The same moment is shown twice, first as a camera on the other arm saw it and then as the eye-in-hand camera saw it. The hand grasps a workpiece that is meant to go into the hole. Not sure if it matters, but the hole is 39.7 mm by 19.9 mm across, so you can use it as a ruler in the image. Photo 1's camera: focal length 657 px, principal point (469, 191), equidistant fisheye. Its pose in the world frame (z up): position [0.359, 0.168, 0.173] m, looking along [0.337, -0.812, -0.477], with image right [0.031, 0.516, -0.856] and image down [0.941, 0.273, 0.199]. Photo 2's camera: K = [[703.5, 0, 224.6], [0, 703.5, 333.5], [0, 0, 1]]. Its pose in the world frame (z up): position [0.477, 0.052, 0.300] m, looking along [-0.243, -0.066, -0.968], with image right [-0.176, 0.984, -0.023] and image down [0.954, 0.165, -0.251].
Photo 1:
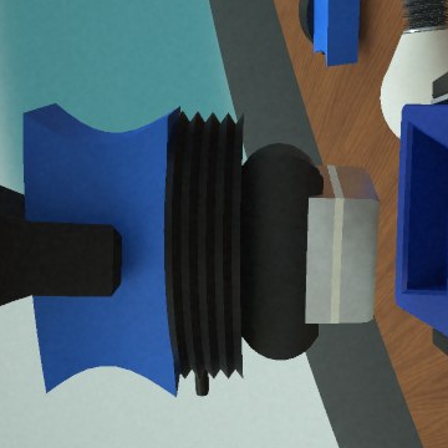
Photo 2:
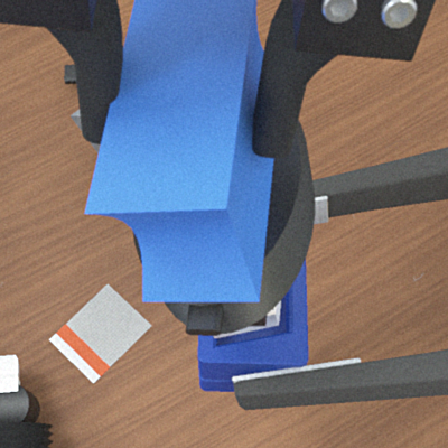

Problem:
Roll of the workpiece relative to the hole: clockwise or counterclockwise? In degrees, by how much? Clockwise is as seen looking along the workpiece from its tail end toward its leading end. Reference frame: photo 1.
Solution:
clockwise, 5°
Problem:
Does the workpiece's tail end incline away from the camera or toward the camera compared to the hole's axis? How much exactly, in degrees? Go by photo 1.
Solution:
away, 12°
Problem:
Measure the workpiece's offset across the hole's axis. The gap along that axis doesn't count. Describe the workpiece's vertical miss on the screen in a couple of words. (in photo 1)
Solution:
Too far down
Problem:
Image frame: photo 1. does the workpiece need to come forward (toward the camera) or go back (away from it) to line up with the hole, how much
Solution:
forward, 2.2 mm
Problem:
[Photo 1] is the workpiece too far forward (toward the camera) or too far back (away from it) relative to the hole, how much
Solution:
too far back, 2.2 mm
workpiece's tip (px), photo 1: (369, 251)
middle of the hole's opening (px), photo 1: (425, 215)
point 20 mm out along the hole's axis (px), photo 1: (342, 219)
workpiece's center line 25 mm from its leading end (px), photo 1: (255, 250)
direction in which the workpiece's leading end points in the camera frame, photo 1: [0.94, 0.02, 0.34]
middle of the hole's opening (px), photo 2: (253, 280)
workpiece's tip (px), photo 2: (253, 280)
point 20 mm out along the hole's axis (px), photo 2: (257, 242)
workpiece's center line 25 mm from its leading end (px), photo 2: (234, 226)
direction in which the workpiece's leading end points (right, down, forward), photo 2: [0.21, 0.43, 0.88]
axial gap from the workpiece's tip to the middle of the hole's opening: 13.2 mm
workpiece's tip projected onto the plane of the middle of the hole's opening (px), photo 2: (251, 304)
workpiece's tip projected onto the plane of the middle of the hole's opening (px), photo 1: (422, 247)
